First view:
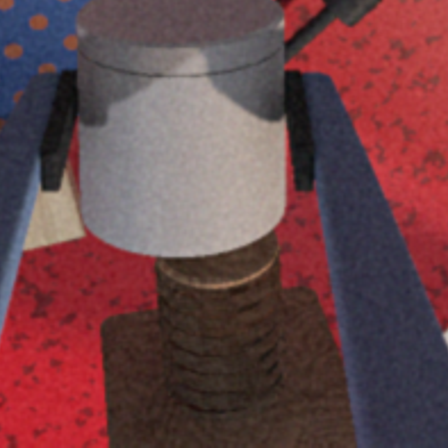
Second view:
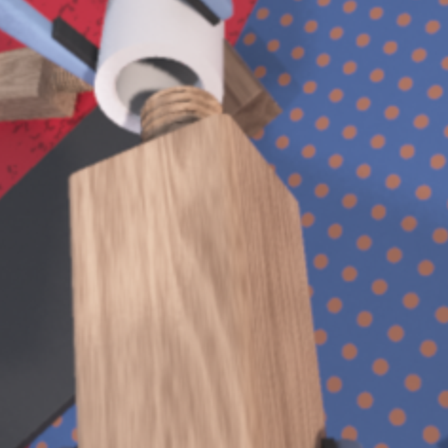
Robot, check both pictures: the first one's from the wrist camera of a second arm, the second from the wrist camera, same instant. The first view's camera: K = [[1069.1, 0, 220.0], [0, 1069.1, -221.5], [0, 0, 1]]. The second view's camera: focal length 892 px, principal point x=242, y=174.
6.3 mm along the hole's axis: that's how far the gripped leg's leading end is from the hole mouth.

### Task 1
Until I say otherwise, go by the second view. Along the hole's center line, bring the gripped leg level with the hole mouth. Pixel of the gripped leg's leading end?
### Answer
x=182, y=90
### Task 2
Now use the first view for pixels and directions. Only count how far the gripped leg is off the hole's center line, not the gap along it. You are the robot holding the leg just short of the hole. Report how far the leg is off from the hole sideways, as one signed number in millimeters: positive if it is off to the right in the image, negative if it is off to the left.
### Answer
+4.0 mm
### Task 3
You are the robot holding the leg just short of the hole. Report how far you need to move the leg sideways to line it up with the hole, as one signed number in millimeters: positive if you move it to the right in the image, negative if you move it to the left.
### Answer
-4.0 mm
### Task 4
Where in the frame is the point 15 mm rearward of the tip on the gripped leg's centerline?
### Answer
x=223, y=348
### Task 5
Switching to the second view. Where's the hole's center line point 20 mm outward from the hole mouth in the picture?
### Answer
x=152, y=168
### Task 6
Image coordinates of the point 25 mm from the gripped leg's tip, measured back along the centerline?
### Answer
x=190, y=219
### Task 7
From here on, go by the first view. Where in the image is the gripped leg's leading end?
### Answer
x=216, y=241
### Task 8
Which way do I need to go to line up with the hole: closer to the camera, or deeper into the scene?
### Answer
Closer to the camera.
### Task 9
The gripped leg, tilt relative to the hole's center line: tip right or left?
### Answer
Left
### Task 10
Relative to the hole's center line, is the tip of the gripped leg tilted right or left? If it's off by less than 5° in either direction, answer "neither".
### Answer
neither
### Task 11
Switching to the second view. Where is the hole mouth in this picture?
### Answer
x=159, y=92
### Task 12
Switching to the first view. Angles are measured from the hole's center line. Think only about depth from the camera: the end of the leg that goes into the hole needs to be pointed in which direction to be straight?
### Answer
Away from the camera
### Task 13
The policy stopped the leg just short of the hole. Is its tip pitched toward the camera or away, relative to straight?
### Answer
Its tip is pitched toward the camera.
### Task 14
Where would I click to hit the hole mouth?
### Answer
x=183, y=202
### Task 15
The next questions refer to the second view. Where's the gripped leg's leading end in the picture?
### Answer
x=181, y=113
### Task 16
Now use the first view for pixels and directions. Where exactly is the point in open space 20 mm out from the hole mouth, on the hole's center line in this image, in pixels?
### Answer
x=185, y=358
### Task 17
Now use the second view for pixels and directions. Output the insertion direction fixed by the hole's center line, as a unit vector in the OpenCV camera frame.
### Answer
[-0.01, -0.74, 0.67]
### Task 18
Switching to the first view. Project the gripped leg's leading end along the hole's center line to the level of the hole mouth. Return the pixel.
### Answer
x=215, y=192
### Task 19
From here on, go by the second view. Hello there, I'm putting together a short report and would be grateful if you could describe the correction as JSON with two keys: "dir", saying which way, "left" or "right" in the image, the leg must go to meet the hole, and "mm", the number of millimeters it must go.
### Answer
{"dir": "left", "mm": 4.6}
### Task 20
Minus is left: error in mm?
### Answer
4.6 mm
